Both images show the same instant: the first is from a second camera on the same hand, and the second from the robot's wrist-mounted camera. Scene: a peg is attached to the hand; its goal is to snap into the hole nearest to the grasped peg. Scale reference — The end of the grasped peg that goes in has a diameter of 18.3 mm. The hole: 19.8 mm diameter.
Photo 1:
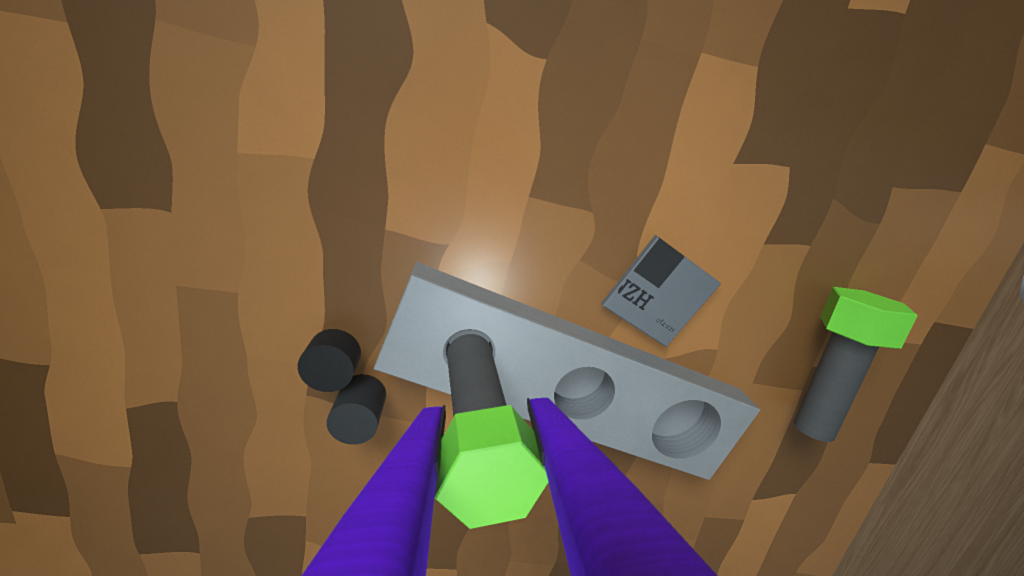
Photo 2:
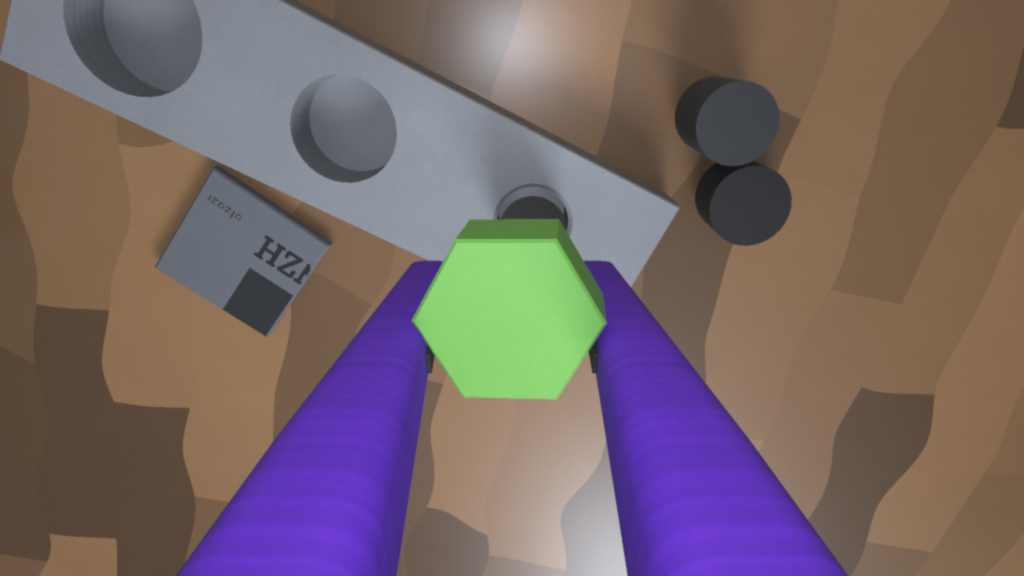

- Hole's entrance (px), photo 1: [469, 352]
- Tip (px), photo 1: [469, 353]
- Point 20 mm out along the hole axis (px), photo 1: [469, 378]
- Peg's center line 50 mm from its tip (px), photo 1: [485, 436]
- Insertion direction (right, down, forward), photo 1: [-0.09, -0.36, 0.93]
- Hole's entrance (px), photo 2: [532, 223]
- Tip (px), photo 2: [532, 229]
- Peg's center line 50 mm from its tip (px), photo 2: [517, 285]
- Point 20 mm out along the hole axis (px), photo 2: [535, 244]
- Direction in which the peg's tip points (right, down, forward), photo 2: [0.09, -0.31, 0.95]
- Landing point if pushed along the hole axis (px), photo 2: [532, 227]
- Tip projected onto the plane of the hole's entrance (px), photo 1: [469, 350]
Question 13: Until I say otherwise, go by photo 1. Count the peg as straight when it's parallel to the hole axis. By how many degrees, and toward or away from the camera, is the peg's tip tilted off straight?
3 degrees, toward the camera.
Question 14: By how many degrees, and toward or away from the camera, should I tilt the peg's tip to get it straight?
3 degrees, away from the camera.
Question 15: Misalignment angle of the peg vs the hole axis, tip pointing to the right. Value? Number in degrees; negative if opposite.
-5
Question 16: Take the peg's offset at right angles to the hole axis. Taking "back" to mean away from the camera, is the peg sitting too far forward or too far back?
too far forward
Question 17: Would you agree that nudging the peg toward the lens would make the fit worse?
Yes
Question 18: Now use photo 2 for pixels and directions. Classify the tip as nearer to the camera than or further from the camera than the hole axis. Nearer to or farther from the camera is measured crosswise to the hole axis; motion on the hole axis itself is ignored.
Further
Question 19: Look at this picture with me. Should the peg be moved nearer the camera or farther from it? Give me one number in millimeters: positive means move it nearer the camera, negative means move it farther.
+1 mm
